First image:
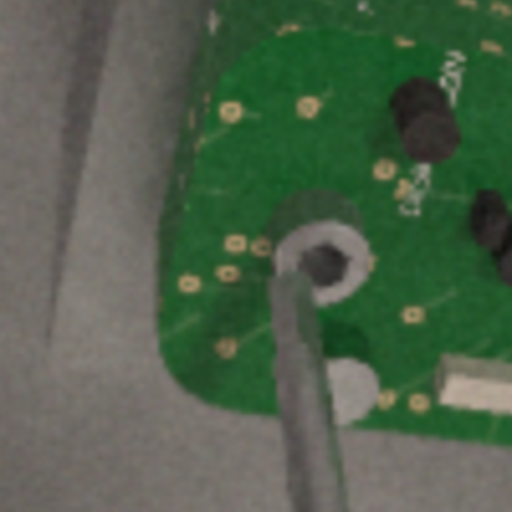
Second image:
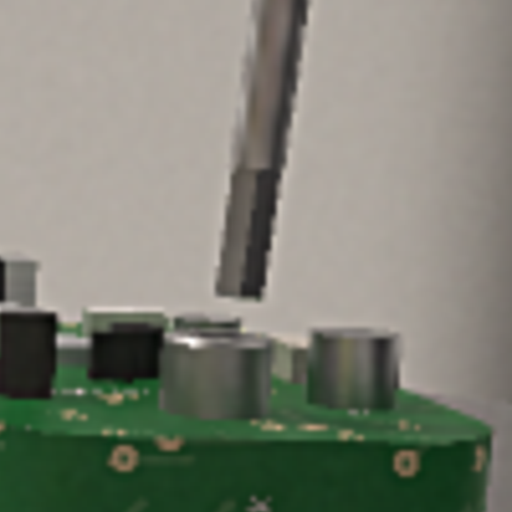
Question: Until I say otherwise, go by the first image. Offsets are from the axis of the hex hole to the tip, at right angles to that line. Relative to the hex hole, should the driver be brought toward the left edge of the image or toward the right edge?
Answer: It should be brought toward the right edge.

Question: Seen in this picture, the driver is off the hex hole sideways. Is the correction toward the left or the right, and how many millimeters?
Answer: Toward the right, 3.1 mm

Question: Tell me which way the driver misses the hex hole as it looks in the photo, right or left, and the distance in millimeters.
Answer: Left, 3.1 millimeters

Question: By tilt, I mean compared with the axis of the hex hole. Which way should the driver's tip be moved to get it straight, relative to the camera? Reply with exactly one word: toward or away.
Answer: away

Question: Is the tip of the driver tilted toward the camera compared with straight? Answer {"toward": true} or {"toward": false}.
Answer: {"toward": true}

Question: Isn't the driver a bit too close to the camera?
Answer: Yes

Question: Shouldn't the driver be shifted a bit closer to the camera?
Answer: No

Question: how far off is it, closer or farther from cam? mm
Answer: closer, 0.9 mm
